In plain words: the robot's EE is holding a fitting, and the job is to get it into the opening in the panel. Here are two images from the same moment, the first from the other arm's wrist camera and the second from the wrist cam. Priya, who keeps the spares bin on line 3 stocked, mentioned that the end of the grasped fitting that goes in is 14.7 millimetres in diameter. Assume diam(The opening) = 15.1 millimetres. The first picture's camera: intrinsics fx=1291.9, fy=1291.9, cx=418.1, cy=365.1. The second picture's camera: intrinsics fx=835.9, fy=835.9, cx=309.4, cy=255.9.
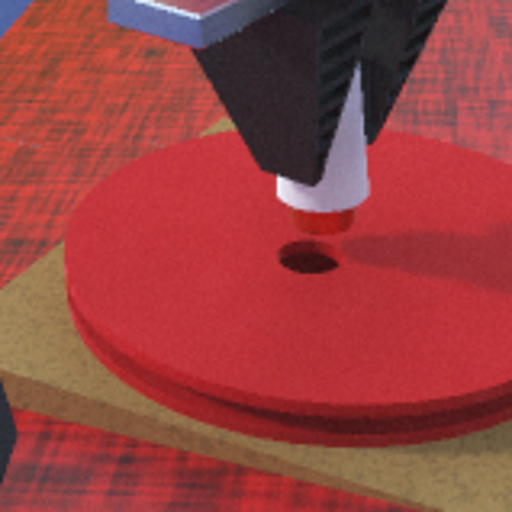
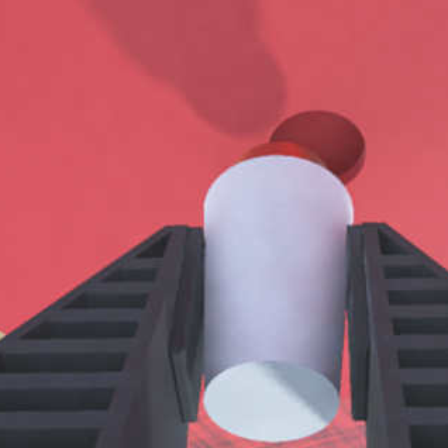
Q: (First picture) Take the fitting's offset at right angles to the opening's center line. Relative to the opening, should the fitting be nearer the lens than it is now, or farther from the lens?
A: Nearer
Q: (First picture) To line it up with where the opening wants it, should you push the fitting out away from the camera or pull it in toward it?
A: Pull in
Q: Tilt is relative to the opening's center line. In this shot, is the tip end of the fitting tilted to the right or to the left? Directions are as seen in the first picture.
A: It's tilted to the right.
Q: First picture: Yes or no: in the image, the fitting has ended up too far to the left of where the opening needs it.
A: No
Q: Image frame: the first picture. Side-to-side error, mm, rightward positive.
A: 2.6 mm
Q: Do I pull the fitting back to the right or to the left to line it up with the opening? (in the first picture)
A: left
